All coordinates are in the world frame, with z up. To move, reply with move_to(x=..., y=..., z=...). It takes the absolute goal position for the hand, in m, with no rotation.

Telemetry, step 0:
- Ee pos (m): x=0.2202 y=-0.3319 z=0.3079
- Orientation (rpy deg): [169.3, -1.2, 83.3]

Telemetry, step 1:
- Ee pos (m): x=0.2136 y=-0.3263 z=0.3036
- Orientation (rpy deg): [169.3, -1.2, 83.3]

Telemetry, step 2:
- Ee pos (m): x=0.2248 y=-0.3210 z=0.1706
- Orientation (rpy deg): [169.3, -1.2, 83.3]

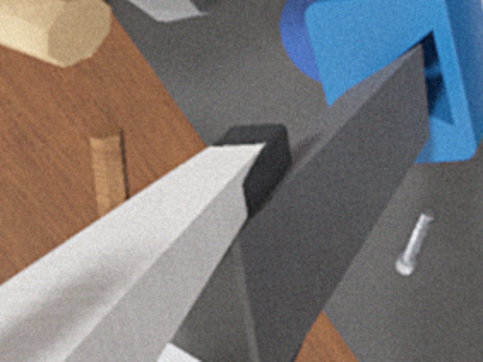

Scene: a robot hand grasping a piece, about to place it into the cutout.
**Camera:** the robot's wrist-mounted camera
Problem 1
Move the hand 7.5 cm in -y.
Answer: move_to(x=0.2248, y=-0.3960, z=0.1706)

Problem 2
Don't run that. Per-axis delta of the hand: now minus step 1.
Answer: x=0.0112 y=0.0053 z=-0.1330

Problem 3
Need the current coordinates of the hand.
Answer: x=0.2248 y=-0.3210 z=0.1706
